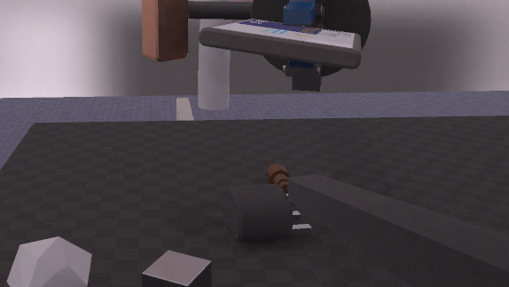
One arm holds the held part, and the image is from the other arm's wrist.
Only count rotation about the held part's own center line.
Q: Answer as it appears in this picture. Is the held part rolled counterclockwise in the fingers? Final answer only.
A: No
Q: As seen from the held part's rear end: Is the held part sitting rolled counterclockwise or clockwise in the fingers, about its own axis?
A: Counterclockwise
